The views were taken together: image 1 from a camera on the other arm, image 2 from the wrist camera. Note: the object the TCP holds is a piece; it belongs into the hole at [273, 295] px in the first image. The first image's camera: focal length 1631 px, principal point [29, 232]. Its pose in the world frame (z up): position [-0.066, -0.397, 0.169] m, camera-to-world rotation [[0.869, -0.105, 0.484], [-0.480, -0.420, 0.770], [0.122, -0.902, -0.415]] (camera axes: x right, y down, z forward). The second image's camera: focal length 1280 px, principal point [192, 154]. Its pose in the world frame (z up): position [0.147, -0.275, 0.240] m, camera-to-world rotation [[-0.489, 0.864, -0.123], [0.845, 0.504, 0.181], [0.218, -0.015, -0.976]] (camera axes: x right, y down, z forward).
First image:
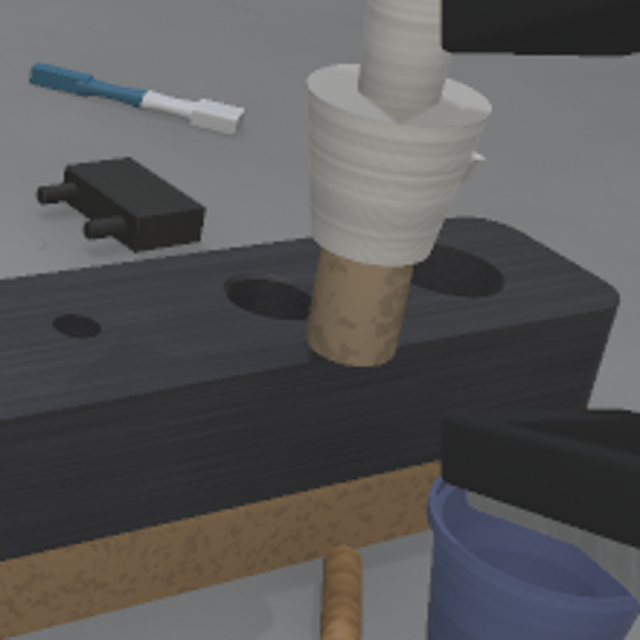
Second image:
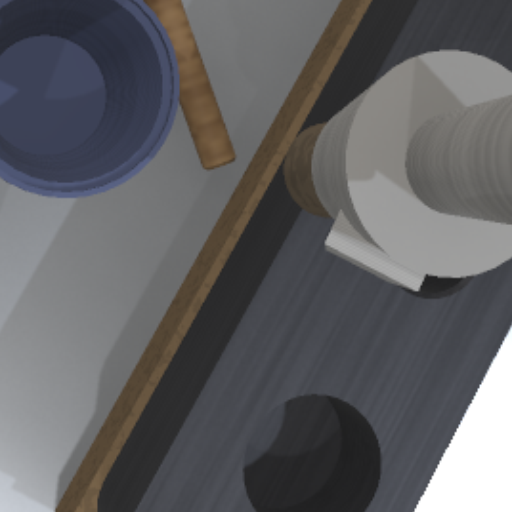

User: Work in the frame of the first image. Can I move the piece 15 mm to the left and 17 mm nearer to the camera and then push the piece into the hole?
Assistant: No. That move goes the wrong way. Move the piece 15 mm to the left and 17 mm further from the camera. Then push it straight in.
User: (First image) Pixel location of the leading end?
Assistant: [349, 345]
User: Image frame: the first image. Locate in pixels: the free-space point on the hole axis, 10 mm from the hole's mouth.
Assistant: [283, 246]
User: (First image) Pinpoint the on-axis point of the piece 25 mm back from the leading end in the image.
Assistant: [375, 211]
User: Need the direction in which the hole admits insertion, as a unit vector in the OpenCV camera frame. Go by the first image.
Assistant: [-0.12, 0.90, 0.42]
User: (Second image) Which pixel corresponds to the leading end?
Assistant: [327, 170]
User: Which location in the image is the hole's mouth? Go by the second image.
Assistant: [432, 243]
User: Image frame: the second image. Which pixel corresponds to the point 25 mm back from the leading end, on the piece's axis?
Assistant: [389, 167]
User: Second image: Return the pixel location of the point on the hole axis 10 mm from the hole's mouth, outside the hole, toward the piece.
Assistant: [458, 246]
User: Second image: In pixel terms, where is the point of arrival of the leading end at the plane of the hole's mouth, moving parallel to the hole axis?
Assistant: [323, 170]
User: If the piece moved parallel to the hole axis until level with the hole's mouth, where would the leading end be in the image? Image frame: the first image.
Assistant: [347, 356]
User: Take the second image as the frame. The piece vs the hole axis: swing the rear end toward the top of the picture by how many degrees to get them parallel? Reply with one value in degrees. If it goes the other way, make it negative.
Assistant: -1
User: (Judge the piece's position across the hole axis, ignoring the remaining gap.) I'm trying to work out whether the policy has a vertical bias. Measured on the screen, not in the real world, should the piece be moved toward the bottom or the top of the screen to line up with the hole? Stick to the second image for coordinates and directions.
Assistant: Bottom
